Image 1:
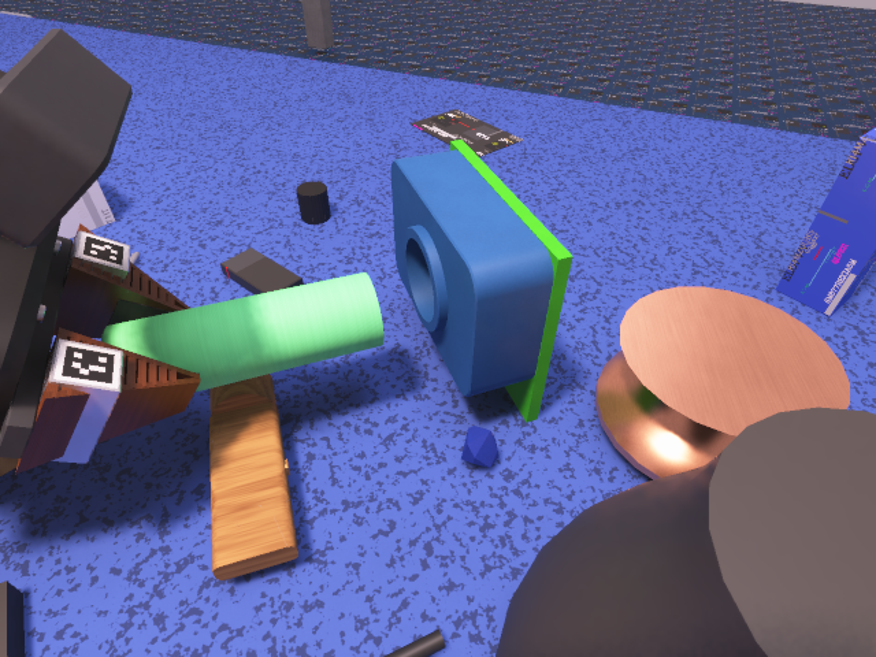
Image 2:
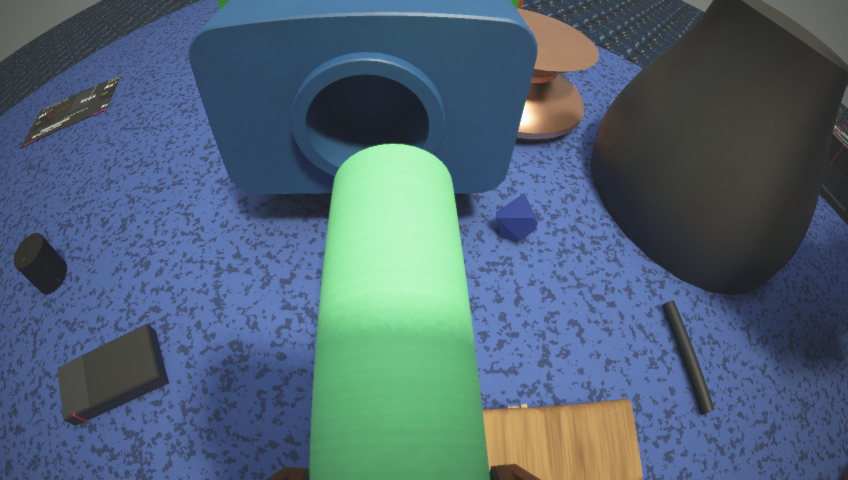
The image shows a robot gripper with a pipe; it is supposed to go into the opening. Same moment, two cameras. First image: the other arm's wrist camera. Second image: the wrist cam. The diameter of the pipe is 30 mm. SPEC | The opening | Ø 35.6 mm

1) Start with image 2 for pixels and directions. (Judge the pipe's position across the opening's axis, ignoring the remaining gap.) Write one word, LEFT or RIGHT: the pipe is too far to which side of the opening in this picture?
RIGHT
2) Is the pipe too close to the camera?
No.
